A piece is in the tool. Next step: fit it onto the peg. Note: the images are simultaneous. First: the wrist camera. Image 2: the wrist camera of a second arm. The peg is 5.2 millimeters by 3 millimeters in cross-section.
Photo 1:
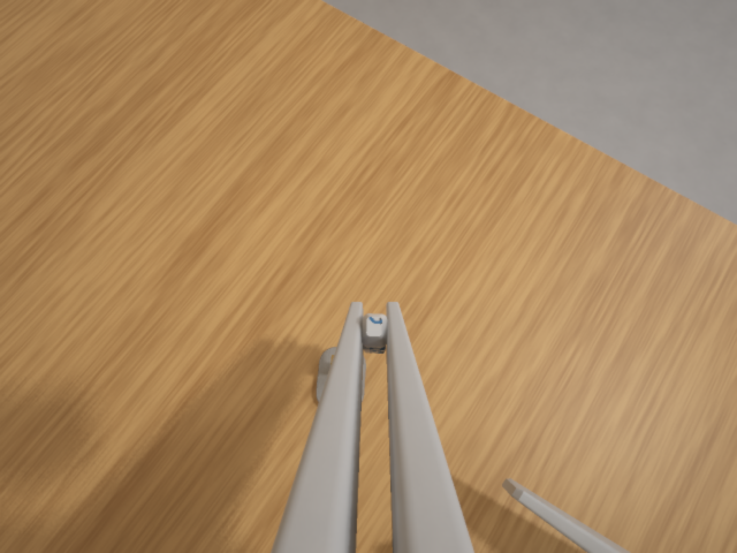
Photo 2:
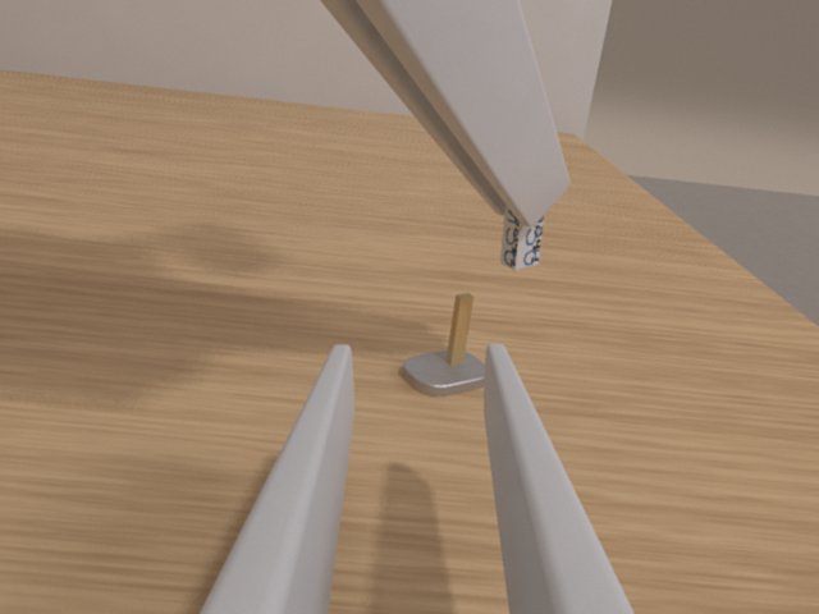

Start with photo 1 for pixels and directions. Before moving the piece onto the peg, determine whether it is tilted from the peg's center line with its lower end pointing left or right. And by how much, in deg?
Right, 0.7°
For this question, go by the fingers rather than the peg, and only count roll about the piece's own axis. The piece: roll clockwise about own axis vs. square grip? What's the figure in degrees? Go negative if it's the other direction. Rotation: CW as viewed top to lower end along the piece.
+2.0
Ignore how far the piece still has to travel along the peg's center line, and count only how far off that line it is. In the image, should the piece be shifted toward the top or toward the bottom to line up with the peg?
Toward the bottom
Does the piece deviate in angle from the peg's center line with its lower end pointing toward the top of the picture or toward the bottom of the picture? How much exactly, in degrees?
Up, 5.4°
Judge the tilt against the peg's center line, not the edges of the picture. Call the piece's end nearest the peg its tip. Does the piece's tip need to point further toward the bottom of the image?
Yes
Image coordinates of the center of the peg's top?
[334, 361]
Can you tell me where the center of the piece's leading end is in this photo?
[375, 340]
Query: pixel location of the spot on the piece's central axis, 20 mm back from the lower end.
[374, 335]
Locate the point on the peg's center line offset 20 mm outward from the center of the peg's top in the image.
[330, 354]
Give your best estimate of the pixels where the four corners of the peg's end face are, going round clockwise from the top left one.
[331, 354], [339, 355], [337, 368], [330, 368]
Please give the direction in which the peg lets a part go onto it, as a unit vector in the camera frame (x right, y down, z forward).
[0.01, 0.31, 0.95]
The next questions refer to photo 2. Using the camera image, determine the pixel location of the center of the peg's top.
[464, 295]
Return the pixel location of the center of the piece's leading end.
[519, 264]
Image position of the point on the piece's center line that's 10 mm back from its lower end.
[522, 232]
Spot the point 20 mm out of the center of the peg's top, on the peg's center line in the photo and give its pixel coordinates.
[473, 236]
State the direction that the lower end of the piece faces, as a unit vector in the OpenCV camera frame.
[-0.02, 0.90, 0.44]
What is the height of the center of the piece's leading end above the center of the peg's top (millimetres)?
16.0 mm
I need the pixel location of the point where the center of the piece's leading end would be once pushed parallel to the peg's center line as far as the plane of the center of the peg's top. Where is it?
[510, 312]
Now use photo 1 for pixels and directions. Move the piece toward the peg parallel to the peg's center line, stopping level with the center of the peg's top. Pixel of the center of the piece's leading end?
[374, 347]
